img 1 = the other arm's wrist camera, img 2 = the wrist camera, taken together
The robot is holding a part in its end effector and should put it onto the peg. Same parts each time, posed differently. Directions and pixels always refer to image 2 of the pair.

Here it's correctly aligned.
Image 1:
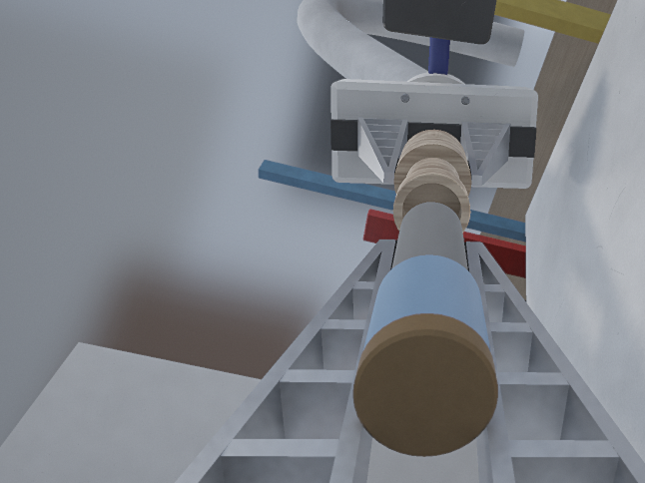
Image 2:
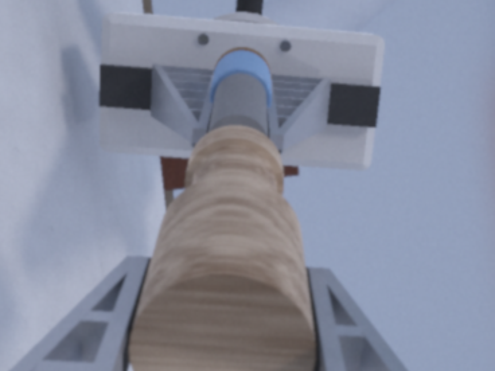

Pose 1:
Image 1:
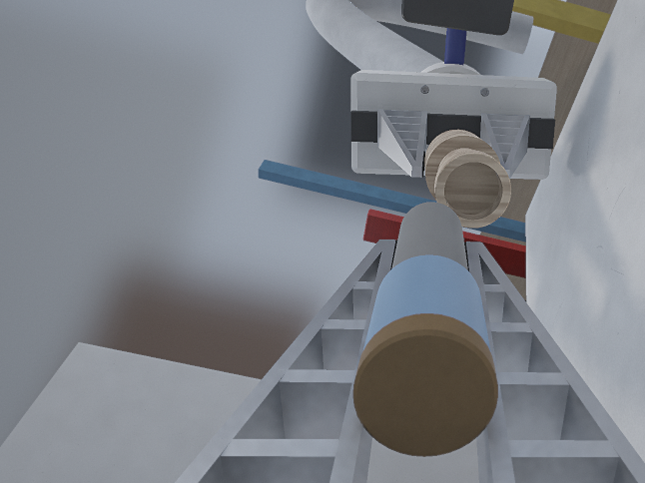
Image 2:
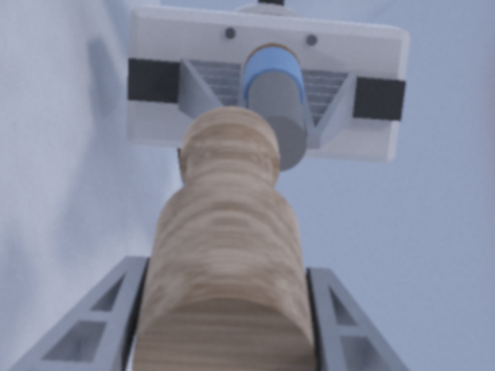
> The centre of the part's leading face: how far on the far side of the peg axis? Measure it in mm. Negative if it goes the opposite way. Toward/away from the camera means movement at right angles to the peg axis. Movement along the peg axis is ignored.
-6.9
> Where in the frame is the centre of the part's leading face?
[230, 150]
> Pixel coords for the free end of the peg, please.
[276, 144]

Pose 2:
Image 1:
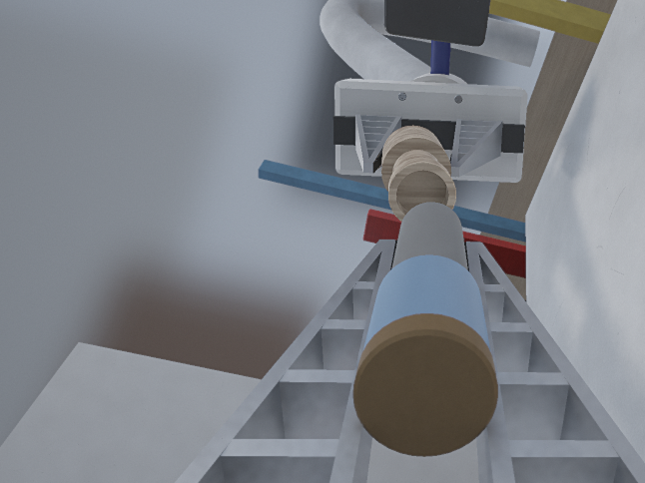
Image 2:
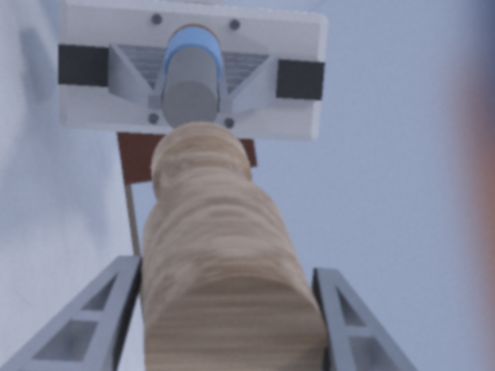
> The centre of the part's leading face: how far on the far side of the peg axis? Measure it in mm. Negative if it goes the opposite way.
1.4
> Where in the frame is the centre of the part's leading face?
[199, 166]
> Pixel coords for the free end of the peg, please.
[190, 107]

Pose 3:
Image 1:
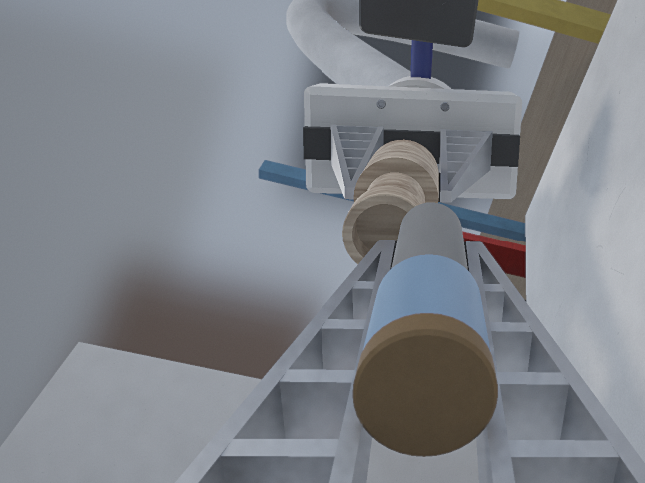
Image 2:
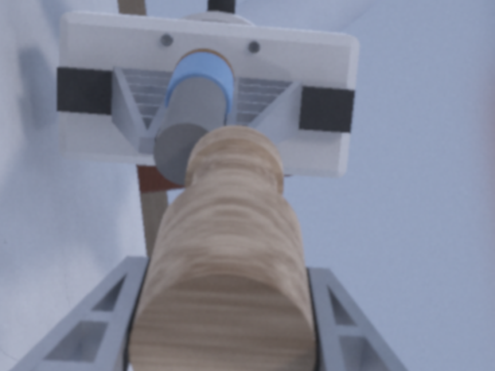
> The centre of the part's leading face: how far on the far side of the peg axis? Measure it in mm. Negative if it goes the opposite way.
1.2
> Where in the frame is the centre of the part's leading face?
[235, 170]
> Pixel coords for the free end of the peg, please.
[186, 154]

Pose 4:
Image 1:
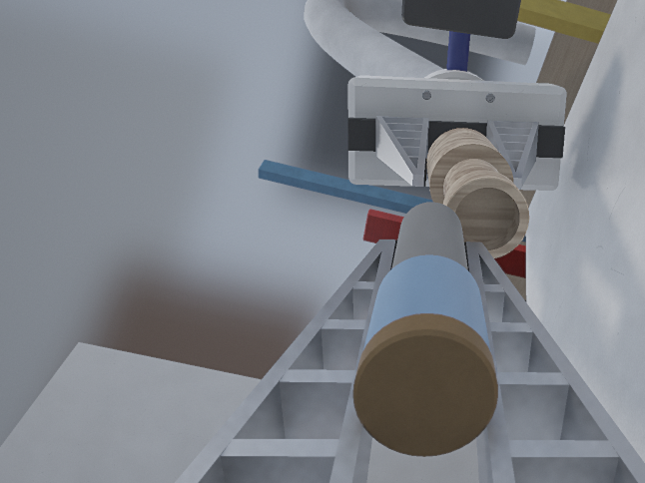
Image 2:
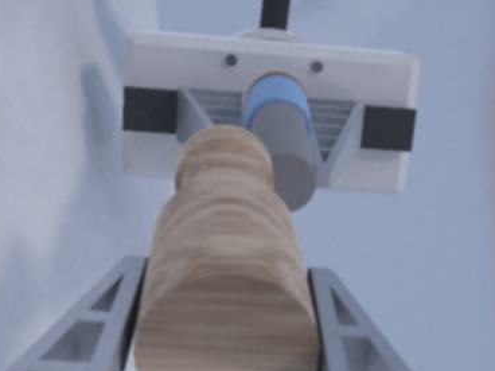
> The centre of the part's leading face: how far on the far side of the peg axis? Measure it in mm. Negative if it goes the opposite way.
-4.4
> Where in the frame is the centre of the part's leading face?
[224, 169]
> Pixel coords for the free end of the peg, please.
[283, 183]
